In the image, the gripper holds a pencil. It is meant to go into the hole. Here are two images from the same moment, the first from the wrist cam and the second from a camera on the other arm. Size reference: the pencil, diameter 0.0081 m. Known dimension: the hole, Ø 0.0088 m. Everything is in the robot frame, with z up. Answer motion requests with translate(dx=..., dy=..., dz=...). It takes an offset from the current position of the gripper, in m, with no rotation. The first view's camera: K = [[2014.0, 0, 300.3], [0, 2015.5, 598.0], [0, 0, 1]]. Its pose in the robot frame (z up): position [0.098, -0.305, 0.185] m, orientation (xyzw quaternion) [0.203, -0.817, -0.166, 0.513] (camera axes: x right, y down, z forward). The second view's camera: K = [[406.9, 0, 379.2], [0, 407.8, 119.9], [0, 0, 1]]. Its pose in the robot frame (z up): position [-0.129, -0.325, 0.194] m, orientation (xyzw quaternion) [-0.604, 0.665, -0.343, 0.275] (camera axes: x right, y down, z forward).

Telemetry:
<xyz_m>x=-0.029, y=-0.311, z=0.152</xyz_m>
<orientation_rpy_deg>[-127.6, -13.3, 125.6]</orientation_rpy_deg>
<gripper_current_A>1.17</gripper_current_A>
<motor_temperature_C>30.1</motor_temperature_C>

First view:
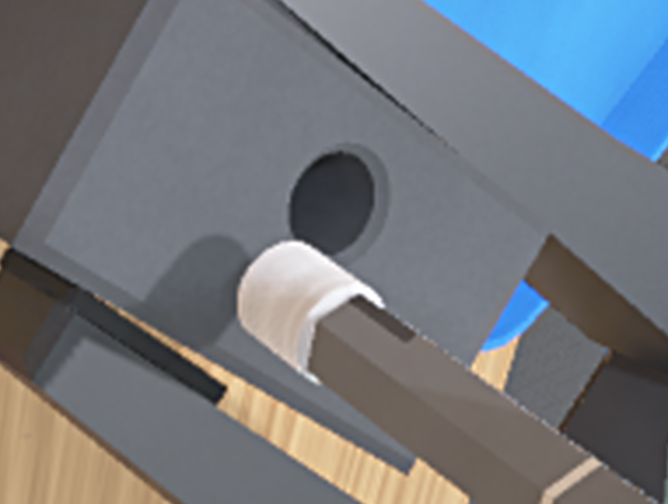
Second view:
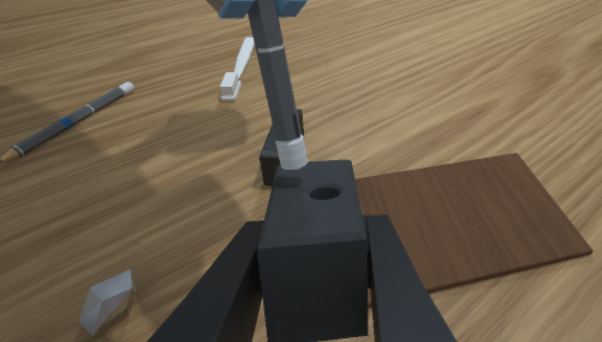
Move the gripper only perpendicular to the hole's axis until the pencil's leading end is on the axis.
translate(dx=-0.006, dy=-0.009, dz=0.002)
